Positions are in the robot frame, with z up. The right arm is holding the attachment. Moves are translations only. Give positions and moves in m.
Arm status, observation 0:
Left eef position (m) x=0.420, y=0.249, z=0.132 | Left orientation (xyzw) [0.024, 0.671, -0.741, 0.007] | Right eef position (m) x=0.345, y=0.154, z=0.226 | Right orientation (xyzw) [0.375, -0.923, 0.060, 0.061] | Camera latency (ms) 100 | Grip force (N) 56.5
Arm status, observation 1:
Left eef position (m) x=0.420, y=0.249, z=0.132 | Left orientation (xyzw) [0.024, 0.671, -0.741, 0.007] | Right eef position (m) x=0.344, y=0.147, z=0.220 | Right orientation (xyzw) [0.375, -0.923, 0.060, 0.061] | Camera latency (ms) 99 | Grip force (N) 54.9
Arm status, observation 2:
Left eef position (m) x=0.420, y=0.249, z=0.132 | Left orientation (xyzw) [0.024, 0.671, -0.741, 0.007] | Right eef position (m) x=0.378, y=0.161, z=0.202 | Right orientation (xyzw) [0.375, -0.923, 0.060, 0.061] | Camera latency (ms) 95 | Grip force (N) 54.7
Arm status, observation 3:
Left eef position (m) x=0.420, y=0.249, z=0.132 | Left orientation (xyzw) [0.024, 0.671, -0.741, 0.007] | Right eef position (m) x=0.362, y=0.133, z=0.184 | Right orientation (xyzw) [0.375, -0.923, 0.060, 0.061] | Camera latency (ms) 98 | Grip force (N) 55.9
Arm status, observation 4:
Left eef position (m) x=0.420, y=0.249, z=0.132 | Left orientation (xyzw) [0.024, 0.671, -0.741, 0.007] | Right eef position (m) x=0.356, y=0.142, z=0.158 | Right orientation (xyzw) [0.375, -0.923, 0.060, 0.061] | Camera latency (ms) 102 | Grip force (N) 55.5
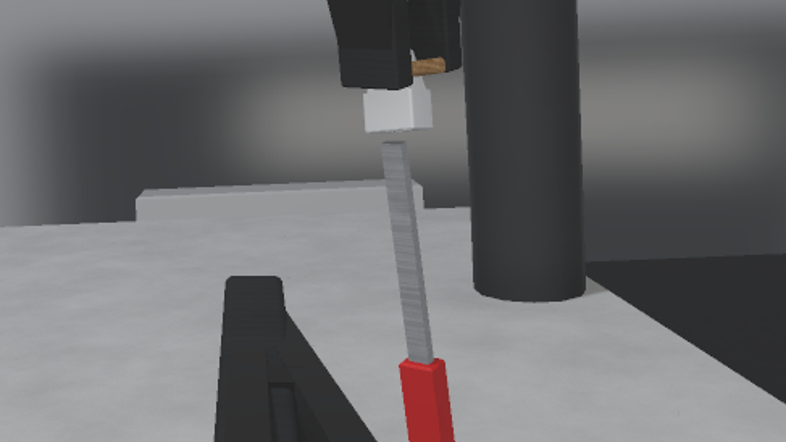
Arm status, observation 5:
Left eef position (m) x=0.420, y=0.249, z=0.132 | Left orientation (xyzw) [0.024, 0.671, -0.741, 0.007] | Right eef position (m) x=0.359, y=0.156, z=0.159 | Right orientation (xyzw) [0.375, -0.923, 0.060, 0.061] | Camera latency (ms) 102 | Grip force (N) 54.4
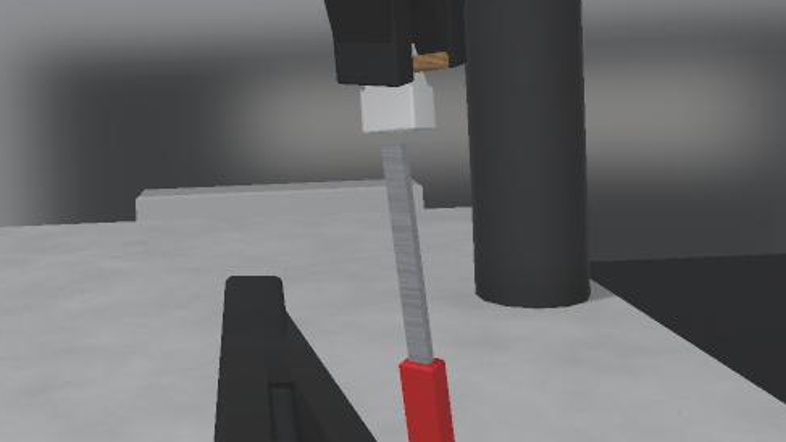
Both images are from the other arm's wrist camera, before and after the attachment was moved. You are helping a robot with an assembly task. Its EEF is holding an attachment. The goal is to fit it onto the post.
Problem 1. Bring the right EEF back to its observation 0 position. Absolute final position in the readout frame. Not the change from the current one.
x=0.345, y=0.154, z=0.226
